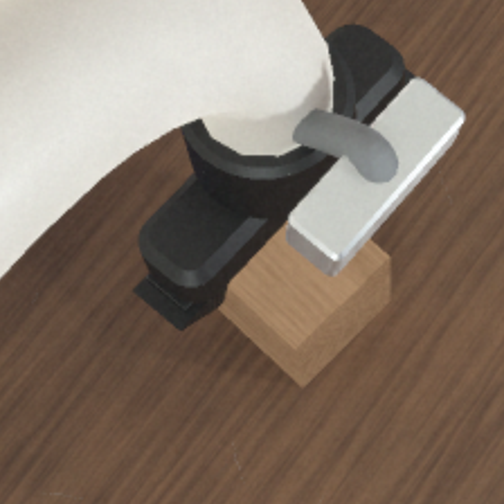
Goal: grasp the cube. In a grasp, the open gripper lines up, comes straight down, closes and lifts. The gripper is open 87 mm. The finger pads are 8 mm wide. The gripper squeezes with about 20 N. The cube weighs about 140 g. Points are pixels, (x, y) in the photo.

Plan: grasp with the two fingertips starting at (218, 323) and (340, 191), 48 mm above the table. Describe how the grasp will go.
It's held firmly, and lifts cleanly.
